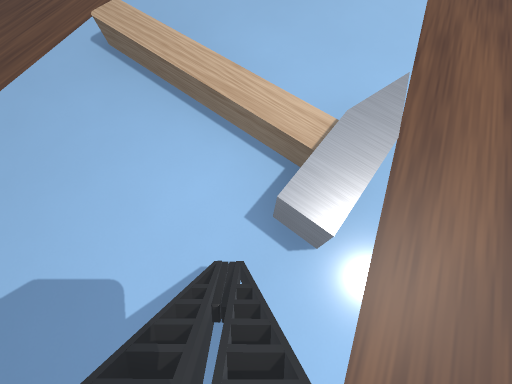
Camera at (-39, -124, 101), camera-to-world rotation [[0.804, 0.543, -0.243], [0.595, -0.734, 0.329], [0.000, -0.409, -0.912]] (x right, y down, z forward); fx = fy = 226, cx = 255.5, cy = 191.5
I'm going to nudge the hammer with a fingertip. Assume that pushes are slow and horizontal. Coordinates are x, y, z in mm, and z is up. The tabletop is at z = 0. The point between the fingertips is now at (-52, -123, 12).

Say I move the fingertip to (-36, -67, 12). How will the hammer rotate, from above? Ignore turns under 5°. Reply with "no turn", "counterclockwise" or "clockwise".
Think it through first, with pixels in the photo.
The push goes from (229, 268) to (339, 183).
In the photo, it goes mostly right.
The center of mass is at (325, 150).
The push's line passes below the center of mass.
Pushing right, below the center of mass, turns it counterclockwise.
Answer: counterclockwise

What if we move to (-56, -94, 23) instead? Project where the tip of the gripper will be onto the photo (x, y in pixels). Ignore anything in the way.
(267, 194)
